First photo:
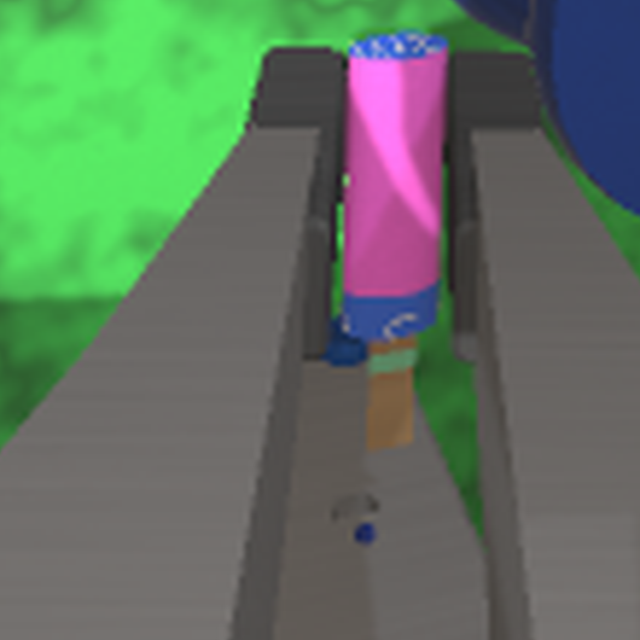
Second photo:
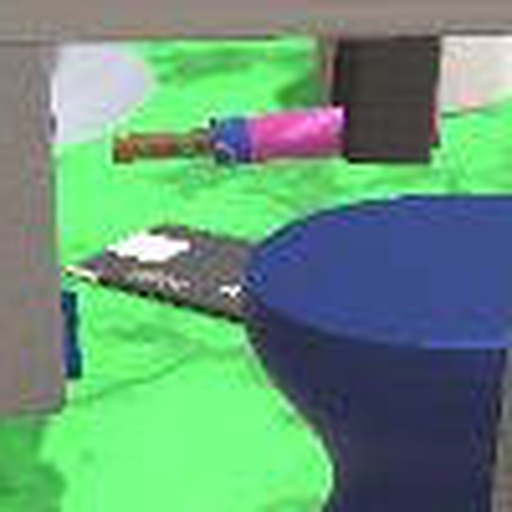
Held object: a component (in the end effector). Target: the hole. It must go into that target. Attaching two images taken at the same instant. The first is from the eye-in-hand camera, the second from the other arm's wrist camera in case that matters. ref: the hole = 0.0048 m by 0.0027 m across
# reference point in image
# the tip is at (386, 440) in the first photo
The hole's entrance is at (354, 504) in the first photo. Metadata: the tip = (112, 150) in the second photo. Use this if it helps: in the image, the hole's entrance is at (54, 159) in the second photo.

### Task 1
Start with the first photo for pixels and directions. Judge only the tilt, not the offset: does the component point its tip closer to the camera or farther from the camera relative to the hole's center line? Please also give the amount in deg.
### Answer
farther, 1.8°
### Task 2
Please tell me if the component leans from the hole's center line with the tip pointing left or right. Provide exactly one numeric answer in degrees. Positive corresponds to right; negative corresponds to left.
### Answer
-1.2
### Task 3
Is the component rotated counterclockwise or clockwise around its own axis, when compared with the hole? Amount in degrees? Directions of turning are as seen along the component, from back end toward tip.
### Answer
Can't tell exactly from this view: probably between 6.0° clockwise and 27.0° counterclockwise. A closer look or another angle would help.
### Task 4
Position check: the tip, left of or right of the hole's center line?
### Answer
right
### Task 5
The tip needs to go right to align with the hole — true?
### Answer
no
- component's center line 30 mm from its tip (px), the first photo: (395, 135)
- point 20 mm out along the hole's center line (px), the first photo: (355, 303)
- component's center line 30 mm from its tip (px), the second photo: (365, 129)
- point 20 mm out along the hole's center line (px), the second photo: (220, 150)
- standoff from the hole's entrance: 7.0 mm
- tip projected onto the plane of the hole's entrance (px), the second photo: (54, 153)
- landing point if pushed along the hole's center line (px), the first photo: (385, 510)
